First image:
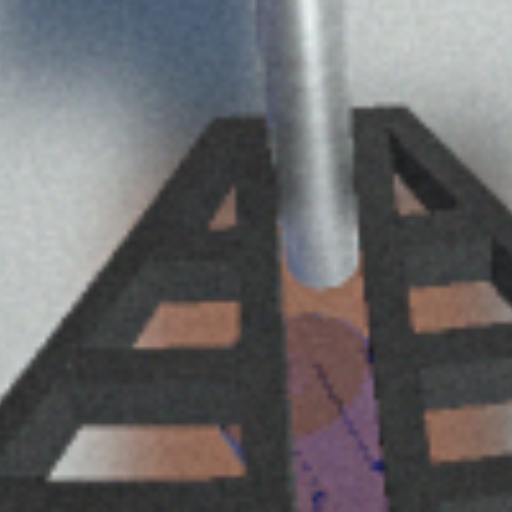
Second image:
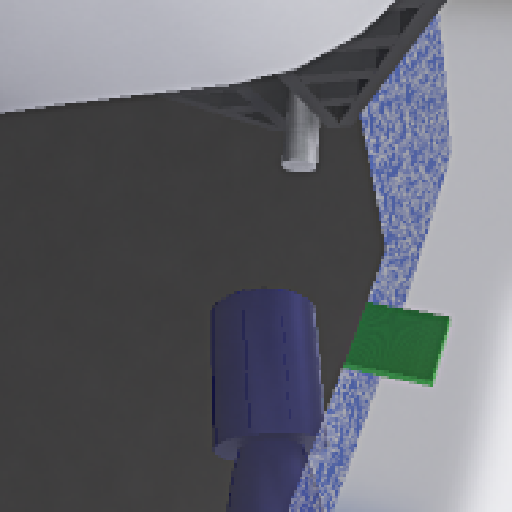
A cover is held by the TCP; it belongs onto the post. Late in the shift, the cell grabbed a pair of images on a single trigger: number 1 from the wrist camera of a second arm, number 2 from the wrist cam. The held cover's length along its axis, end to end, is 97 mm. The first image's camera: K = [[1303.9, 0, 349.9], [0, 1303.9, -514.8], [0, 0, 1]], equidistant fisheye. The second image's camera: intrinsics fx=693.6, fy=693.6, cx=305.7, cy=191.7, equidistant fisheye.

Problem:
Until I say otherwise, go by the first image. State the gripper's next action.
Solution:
Tilt the cover's tail end 14° left and 16° farther from the camera, pivoting on its leading end. Shift the cover 4.8 mm right and 1.2 mm closer to the camera. Then slide it straight on.
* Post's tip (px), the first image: [321, 258]
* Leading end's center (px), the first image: [286, 374]
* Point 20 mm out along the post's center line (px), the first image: [331, 352]
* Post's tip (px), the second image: [298, 165]
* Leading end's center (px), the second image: [262, 312]
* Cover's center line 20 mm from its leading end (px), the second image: [269, 420]
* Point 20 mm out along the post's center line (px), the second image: [289, 274]
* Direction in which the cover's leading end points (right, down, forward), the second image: [-0.08, -0.80, 0.60]
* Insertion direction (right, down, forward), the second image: [0.08, -0.95, 0.31]
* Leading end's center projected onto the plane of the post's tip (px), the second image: [276, 168]
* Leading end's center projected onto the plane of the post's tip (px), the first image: [265, 252]
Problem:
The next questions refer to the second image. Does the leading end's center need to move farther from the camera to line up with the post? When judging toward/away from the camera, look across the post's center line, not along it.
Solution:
No
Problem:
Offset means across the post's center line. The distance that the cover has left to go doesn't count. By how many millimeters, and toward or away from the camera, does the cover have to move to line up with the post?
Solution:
2.7 mm toward the camera.
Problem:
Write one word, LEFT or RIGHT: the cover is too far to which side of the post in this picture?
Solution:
LEFT
